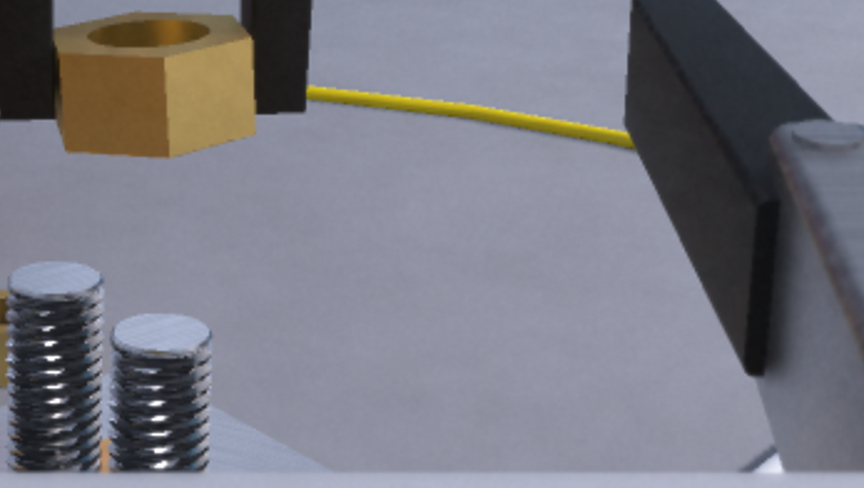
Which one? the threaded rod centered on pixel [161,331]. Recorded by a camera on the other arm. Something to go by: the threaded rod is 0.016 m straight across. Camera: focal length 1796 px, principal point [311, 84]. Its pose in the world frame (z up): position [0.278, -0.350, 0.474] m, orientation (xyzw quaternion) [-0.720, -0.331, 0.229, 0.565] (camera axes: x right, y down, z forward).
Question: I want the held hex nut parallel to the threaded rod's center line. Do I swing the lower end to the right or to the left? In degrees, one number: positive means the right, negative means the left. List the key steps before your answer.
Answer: Lower end at [154, 129]
10 mm back along its center line: [150, 59]
If it were straight, that would be at [156, 59]
The difference has a component of 5.6 px to the left
At about 7.38 px/mm, that's 5.6 / 7.38 = 0.8 mm
Its rear end leans asin(0.8 / 10) = 5° that way, so its lower end points to the right
Final answer: -5
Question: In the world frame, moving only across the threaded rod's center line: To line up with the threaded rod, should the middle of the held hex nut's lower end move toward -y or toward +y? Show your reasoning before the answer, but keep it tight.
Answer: Move to the right ≈ 1.8 mm, along [0.62, 0.78, 0.00]
Move away from the viewer ≈ 16.5 mm, along [-0.78, 0.62, 0.00]
y: 1.8 × 0.78 + 16.5 × 0.62 = 11.6 mm
Final answer: +y
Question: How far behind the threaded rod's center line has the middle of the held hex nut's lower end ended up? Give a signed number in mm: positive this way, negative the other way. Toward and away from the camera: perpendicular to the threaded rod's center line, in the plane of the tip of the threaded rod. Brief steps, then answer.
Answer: Lower end at [154, 129], threaded rod at [161, 331]
Gap along the axis ≈ 36.7 mm
Pushed straight on, it lands at [148, 376]
Its miss has a component of 45.2 px toward the viewer
Scale that way ≈ 2.74 px/mm
Offset = 45.2 / 2.74 = 16.5 mm
Final answer: -16.5
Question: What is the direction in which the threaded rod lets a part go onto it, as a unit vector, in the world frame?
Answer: [0.00, 0.00, -1.00]
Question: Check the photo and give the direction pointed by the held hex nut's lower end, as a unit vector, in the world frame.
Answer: [0.06, 0.05, -1.00]
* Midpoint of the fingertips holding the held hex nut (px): [150, 109]
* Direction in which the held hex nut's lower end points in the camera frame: [0.03, 0.97, 0.25]
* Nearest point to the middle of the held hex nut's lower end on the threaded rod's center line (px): [167, 98]
